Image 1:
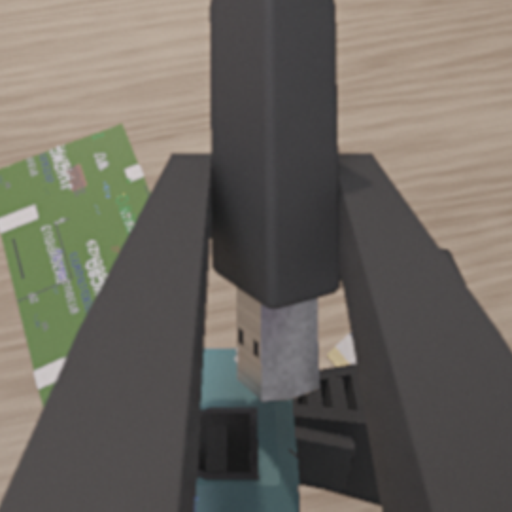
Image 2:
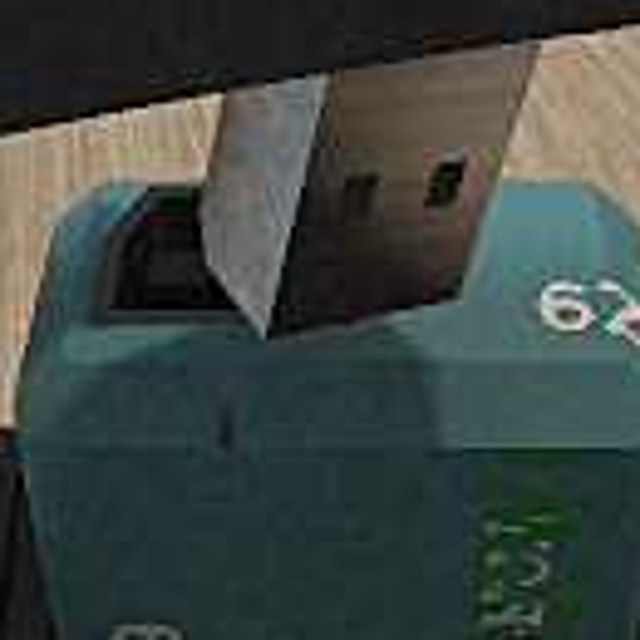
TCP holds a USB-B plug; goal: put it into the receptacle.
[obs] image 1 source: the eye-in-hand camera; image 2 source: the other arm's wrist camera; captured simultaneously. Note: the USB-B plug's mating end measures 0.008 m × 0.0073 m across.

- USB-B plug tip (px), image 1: (274, 383)
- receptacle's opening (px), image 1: (216, 441)
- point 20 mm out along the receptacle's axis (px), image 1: (214, 285)
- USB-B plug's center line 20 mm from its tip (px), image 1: (272, 214)
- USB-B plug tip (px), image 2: (311, 261)
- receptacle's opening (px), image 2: (226, 250)
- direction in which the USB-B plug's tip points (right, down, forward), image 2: [-0.22, 0.68, 0.70]
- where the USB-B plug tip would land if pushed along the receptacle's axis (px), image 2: (313, 358)
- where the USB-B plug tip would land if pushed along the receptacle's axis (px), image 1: (274, 417)
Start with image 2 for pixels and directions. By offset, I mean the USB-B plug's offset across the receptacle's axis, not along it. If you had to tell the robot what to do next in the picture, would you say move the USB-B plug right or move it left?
I'd say move it left.
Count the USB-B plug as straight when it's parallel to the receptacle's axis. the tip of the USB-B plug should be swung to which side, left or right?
right
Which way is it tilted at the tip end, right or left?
left
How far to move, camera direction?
7.2 mm away from the camera.
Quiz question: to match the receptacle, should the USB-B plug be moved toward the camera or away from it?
Away from it
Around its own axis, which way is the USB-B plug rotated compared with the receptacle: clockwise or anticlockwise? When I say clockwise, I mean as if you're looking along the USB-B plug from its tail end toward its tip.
anticlockwise
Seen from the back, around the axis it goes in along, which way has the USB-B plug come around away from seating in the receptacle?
Counterclockwise
